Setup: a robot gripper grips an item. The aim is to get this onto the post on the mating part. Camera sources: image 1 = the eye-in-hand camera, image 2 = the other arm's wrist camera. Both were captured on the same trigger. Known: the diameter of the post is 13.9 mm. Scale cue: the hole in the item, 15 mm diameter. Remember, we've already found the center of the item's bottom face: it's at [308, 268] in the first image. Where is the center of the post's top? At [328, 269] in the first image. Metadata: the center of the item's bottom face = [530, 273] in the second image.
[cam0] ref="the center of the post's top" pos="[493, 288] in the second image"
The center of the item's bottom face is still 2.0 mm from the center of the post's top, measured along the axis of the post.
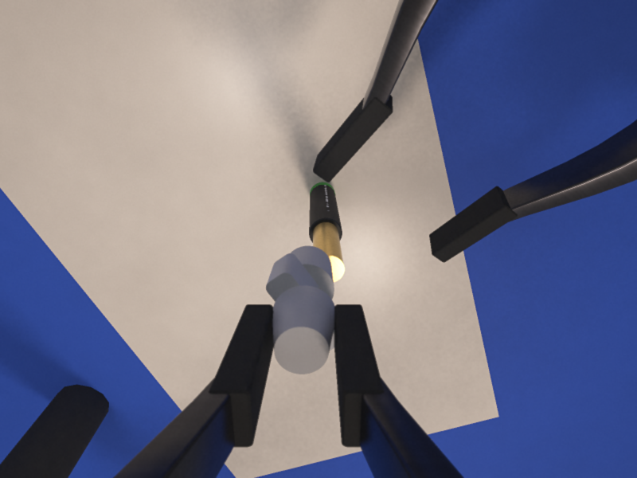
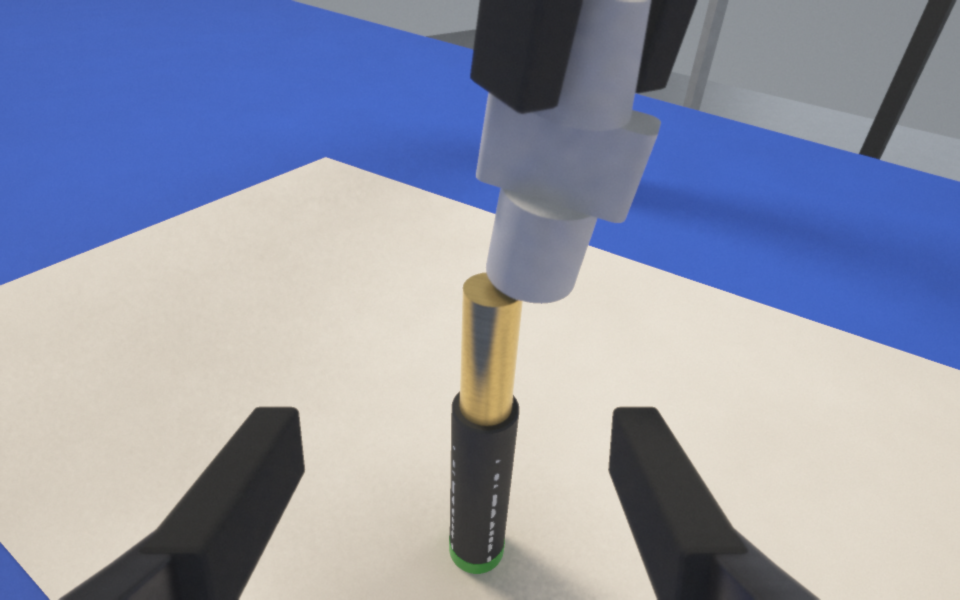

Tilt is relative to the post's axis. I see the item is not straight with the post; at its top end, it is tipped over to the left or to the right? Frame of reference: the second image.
It is tipped to the right.

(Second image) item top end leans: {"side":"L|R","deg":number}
{"side":"R","deg":6}

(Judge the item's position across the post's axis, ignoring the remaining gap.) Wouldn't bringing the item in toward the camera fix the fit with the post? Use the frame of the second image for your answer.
Yes

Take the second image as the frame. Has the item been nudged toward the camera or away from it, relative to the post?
Away from it

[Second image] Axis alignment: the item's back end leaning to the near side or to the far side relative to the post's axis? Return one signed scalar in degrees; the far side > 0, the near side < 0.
-6

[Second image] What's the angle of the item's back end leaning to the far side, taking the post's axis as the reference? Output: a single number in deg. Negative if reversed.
-6
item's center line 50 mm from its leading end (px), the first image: [303, 331]
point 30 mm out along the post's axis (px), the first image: [332, 312]
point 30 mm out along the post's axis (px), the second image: [501, 161]
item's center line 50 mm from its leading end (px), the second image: [589, 48]
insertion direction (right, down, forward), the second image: [-0.04, 0.81, 0.58]
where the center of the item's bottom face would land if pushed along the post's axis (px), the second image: [529, 280]
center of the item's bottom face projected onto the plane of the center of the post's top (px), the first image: [308, 266]

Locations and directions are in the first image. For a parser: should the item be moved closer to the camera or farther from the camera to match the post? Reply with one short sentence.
It should be moved farther from the camera.

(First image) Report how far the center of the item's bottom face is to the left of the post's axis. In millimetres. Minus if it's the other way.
9.0
